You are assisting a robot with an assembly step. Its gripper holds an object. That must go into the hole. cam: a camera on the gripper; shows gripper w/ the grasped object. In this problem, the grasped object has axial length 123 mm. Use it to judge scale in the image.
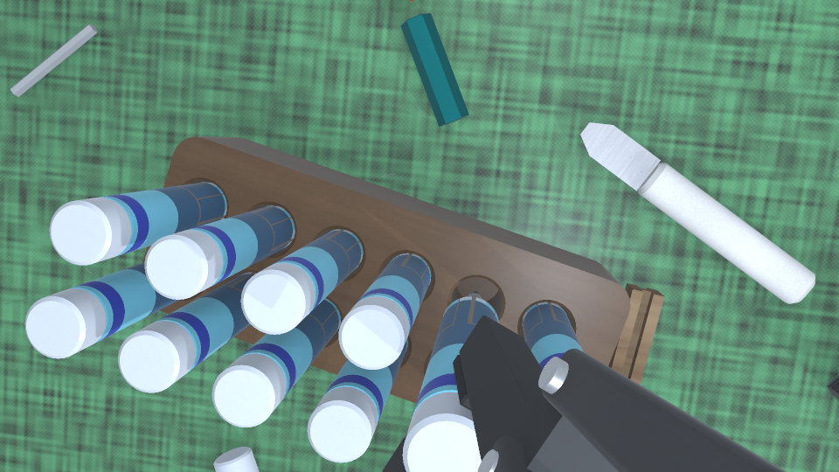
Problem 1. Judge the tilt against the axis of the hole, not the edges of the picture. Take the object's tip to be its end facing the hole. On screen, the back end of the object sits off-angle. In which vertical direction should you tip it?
Up
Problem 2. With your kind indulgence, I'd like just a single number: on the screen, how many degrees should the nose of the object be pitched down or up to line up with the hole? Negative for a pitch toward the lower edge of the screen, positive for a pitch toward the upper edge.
-2°
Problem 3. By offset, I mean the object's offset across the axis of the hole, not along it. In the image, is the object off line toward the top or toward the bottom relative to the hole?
Toward the top
